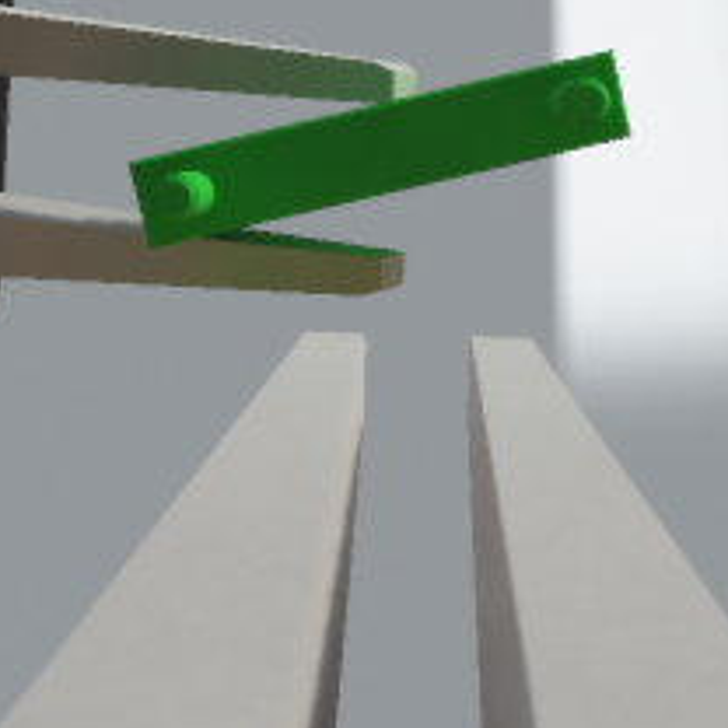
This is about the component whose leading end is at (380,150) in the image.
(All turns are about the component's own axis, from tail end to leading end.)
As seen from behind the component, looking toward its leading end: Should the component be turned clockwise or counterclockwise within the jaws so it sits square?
Counterclockwise
